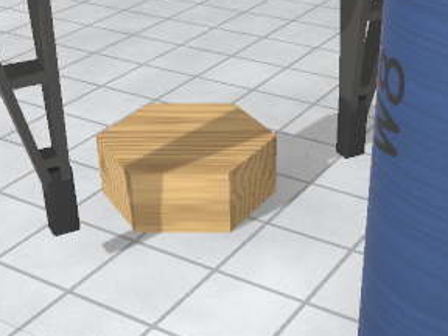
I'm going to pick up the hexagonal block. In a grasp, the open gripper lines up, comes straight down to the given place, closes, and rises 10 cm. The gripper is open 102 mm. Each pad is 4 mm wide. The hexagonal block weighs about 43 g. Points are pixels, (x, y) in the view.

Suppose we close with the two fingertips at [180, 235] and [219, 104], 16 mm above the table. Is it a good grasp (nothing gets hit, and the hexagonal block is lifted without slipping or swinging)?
Yes
